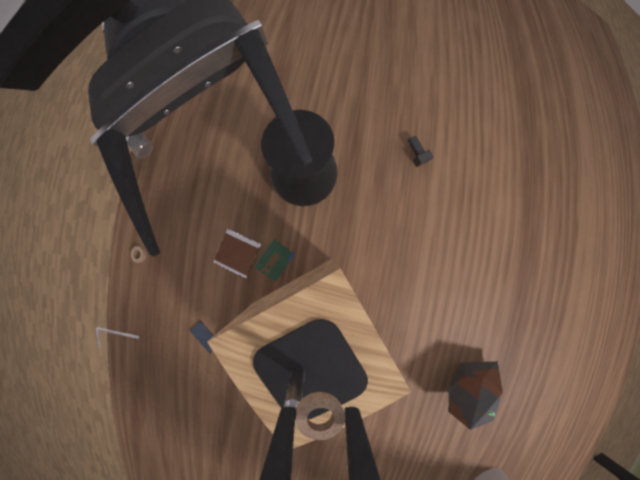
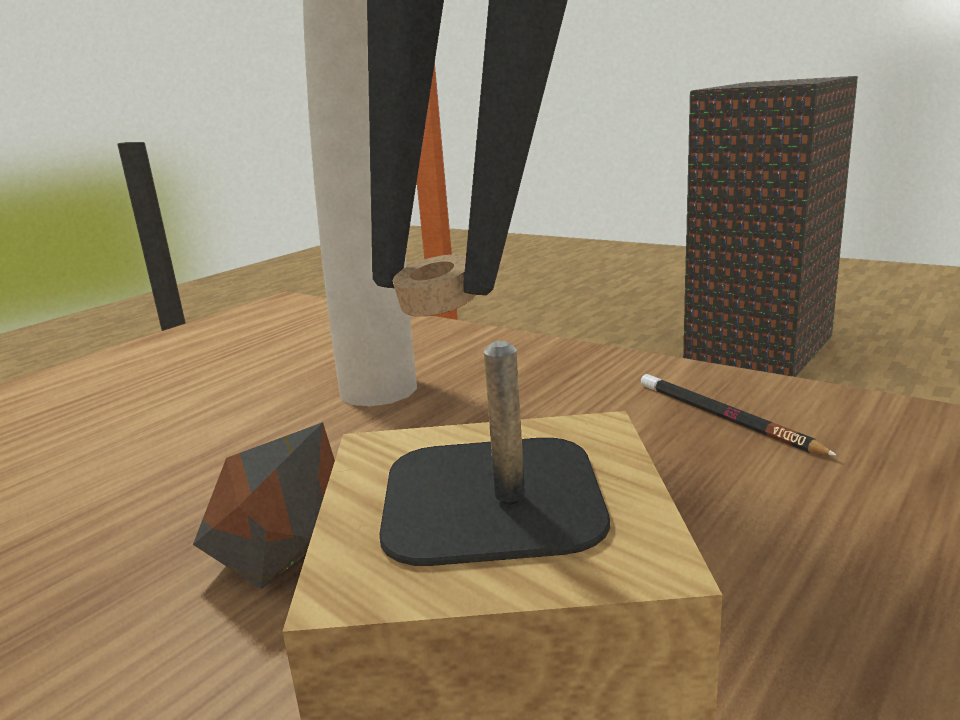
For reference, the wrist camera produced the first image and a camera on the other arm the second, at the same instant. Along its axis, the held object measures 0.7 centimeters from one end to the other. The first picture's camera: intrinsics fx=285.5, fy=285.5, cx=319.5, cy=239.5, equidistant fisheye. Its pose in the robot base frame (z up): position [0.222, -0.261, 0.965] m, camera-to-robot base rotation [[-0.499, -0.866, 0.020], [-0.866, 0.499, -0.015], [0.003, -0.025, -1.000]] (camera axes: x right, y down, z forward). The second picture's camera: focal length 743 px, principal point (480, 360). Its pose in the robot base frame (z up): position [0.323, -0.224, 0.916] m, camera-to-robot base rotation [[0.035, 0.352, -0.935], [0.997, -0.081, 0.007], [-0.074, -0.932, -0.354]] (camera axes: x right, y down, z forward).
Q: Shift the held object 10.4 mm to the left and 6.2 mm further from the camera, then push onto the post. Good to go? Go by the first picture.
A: No. Swing the held object's back end 4° to the left and 10° further from the camera, pivoting on its leading end. Then make that move, and slide it straight on.

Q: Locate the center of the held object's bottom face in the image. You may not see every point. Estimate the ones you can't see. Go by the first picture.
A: (319, 412)

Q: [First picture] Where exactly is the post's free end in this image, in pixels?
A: (292, 408)

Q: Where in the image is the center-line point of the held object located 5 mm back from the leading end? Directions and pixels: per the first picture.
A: (320, 418)

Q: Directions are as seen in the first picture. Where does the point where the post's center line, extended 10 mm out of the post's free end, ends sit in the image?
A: (290, 421)

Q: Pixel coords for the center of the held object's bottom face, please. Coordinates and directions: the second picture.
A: (439, 298)

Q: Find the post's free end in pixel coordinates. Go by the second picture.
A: (499, 344)

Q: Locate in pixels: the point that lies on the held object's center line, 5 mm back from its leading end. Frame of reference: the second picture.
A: (434, 277)

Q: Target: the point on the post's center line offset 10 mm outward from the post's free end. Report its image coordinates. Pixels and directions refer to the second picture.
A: (496, 300)

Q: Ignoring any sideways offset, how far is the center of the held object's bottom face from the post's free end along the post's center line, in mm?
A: 11.0 mm

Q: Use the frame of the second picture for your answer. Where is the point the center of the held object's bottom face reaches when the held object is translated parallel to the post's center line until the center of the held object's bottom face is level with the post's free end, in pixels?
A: (444, 347)

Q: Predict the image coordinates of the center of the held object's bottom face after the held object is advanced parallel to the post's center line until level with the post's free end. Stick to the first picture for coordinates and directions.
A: (319, 398)
